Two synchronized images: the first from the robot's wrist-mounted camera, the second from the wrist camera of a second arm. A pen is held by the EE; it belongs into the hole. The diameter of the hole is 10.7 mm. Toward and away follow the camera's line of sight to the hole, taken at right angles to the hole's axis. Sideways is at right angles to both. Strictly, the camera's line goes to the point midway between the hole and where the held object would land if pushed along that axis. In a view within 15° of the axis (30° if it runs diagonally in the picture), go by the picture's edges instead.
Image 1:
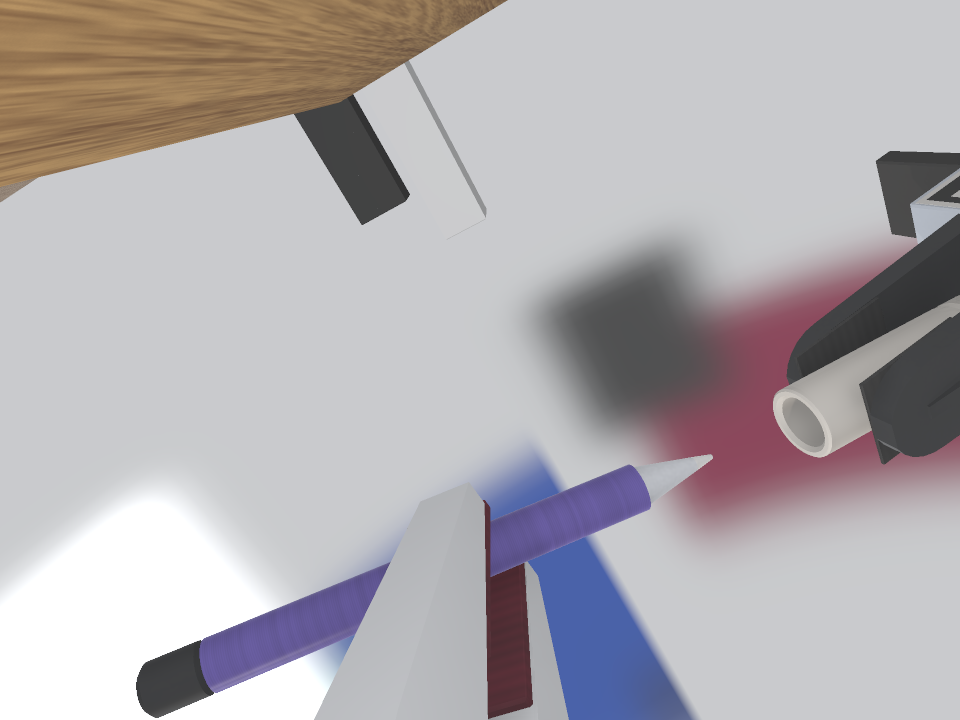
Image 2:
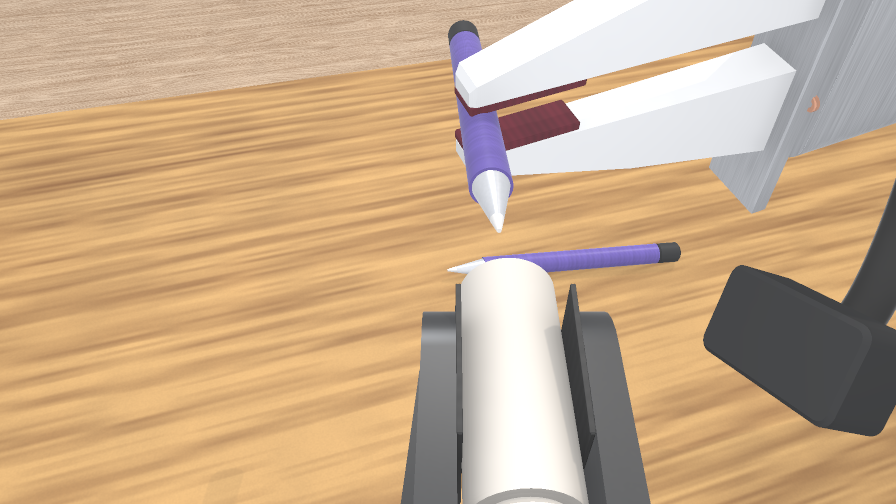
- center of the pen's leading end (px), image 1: (711, 456)
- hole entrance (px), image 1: (799, 424)
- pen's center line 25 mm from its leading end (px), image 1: (592, 506)
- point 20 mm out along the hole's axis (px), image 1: (714, 470)
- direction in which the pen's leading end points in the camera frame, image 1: [0.93, -0.34, 0.16]
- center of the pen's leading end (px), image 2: (499, 230)
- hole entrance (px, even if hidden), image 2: (506, 292)
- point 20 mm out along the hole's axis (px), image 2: (499, 215)
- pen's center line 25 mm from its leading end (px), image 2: (486, 164)
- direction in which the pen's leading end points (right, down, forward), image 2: [0.05, 0.57, -0.82]
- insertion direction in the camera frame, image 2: [0.00, 0.64, -0.77]
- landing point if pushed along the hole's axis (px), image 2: (505, 308)
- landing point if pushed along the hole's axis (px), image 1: (797, 409)

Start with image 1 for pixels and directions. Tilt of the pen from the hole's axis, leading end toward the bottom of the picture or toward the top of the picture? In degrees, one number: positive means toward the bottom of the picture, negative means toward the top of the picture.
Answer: 5

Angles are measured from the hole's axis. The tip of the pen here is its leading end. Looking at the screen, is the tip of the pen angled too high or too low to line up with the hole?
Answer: Too low

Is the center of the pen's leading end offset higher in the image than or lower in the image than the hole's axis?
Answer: higher

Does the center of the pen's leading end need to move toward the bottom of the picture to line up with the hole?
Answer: yes

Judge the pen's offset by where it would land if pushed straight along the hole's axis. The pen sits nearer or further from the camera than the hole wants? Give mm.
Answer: Nearer, 2 mm.

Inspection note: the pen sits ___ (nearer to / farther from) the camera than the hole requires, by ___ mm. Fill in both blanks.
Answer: Nearer to, 2 mm
